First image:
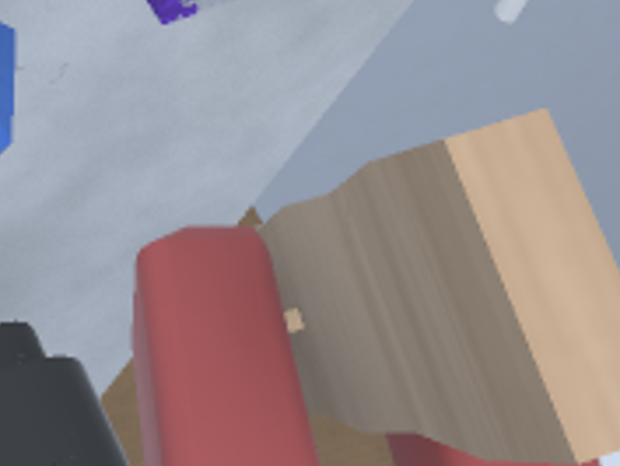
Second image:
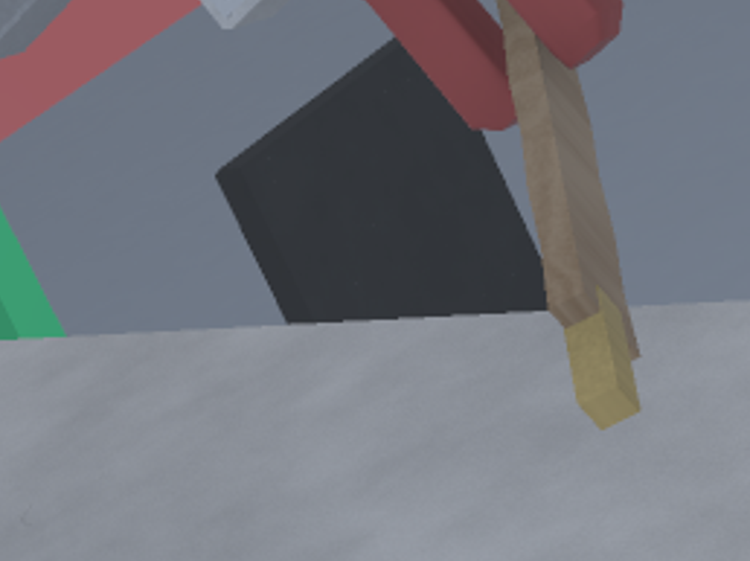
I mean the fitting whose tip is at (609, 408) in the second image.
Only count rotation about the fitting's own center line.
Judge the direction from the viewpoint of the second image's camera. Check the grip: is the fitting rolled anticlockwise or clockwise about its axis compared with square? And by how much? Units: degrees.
clockwise, 15.7 degrees
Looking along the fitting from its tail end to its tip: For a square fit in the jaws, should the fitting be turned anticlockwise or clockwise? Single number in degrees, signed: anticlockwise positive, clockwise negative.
-15.7
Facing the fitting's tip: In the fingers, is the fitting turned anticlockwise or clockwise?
clockwise
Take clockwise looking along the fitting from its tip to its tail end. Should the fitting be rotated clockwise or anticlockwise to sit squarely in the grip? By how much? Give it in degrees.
anticlockwise, 15.7 degrees
